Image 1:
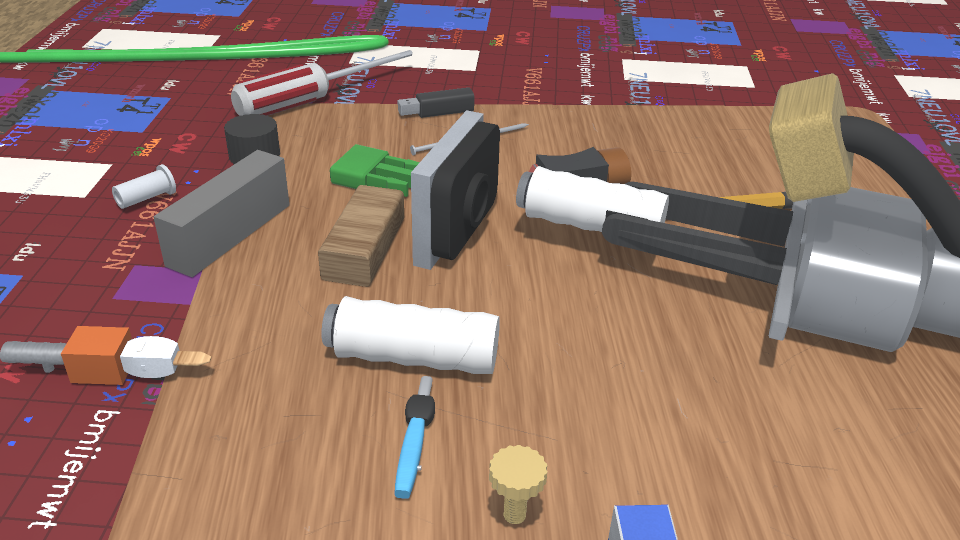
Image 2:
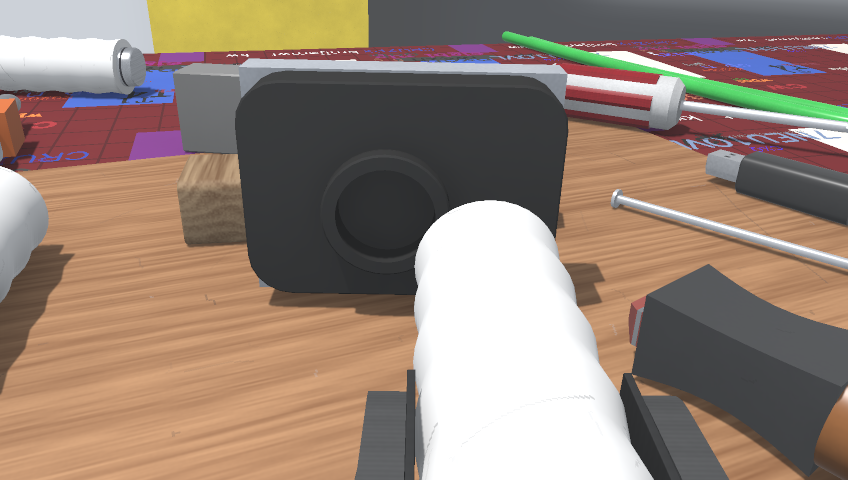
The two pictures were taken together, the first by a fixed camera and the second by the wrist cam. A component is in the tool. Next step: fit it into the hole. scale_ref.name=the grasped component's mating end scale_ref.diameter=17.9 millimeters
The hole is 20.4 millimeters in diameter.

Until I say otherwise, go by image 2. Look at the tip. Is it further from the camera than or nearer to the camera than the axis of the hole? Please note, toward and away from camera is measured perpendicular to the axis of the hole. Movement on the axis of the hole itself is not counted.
further
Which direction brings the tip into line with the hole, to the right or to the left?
left
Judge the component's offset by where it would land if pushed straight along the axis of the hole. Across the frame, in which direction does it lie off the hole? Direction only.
right
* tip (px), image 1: [521, 189]
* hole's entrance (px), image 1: [480, 201]
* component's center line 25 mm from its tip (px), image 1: [570, 199]
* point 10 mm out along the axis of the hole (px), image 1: [500, 205]
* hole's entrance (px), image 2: [385, 217]
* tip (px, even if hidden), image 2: [483, 251]
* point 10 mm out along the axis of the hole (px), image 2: [382, 239]
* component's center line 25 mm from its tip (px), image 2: [497, 325]
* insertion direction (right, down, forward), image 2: [0.00, -0.44, 0.90]
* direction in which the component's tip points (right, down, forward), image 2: [0.00, -0.44, 0.90]
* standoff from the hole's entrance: 14.3 mm
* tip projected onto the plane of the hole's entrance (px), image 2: [477, 220]
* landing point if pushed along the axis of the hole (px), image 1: [494, 183]
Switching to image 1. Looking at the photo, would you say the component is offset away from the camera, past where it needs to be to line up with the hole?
Yes
